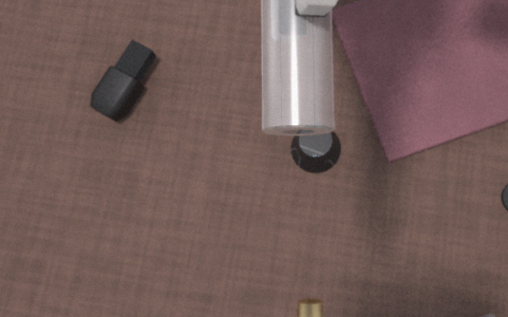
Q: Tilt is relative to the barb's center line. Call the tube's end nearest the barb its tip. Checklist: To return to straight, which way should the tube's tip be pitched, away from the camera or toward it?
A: The tip should be pitched 3.7° away from the camera.
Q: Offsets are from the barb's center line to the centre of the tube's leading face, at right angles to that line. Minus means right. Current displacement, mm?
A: 2 mm
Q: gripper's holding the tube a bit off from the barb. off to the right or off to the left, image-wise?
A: to the left
